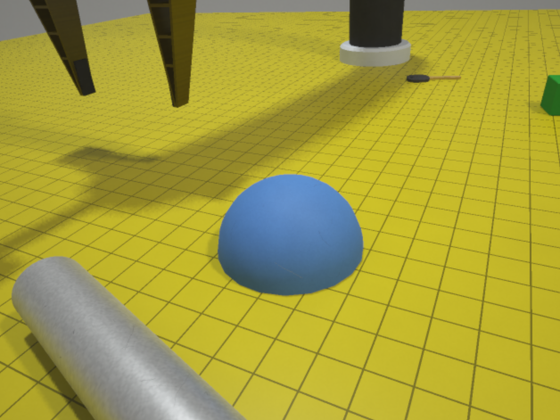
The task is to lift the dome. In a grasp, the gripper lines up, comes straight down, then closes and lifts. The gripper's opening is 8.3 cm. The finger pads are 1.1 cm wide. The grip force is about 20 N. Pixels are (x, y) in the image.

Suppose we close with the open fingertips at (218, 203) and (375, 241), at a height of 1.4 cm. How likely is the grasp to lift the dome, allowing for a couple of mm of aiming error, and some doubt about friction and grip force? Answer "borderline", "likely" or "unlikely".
borderline
